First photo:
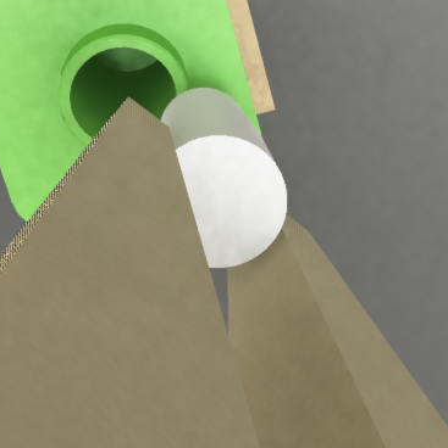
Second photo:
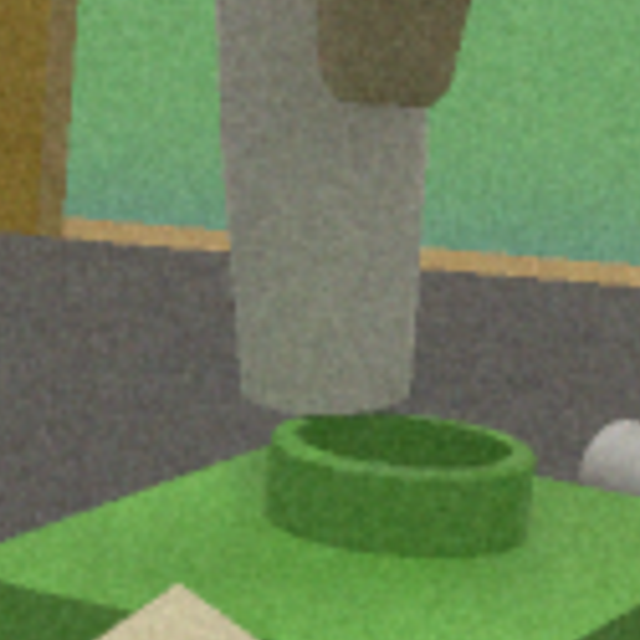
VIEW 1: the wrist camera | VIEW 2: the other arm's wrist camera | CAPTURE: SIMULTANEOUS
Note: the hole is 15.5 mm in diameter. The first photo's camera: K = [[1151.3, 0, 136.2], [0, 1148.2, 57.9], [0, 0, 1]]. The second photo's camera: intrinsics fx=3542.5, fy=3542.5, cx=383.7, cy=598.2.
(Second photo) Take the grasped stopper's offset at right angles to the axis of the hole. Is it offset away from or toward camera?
Away
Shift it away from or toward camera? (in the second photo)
Toward
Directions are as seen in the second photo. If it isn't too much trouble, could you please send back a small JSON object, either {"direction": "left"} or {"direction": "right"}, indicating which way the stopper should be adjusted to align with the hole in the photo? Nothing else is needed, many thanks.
{"direction": "right"}
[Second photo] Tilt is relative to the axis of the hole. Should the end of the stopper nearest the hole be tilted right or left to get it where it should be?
left
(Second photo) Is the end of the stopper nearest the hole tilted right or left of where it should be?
right
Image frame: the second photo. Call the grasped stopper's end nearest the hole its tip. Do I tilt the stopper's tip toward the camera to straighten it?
Yes.
